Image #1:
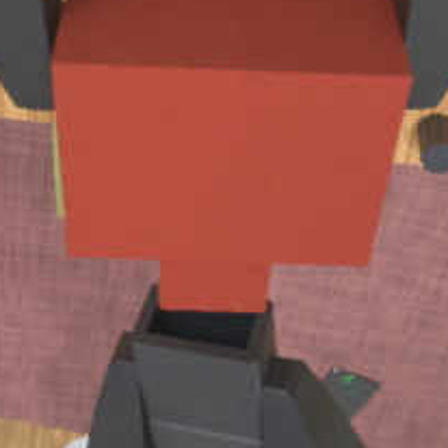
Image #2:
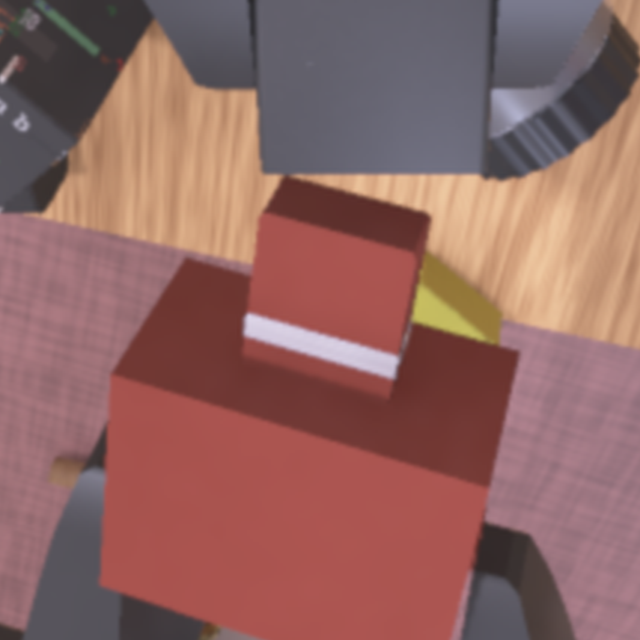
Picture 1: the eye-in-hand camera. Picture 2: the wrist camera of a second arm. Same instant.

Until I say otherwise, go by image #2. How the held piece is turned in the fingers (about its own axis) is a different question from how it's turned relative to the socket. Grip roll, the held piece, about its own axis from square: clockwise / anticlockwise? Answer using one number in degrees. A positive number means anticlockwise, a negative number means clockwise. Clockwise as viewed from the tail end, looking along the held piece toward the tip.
0
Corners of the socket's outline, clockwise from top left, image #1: [160, 293], [258, 309], [246, 349], [145, 332]
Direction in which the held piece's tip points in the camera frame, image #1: [-0.04, 0.77, 0.63]
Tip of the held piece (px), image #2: [347, 212]
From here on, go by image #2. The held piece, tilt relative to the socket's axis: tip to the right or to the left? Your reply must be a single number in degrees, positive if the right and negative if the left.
8
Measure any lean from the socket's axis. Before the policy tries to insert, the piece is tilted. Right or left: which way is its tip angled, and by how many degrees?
Right, 8 degrees
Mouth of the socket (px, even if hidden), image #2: [373, 137]
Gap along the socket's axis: 6.4 mm
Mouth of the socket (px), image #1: [202, 320]
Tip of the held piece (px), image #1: [212, 292]
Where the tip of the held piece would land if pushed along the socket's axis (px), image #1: [216, 326]
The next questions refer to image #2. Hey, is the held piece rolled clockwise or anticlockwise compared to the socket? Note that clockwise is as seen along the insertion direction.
Anticlockwise
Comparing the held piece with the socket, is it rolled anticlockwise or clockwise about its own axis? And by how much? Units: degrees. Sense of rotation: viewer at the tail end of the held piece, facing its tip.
Anticlockwise, 15°
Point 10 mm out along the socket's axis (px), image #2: [374, 246]
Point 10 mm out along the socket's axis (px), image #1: [193, 265]
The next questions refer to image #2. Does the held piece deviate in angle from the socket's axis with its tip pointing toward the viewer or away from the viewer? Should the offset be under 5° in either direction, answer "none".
none
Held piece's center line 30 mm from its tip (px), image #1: [225, 98]
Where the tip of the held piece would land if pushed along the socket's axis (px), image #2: [346, 141]
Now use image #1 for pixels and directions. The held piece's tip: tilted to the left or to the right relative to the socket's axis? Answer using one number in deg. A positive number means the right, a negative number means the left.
-7
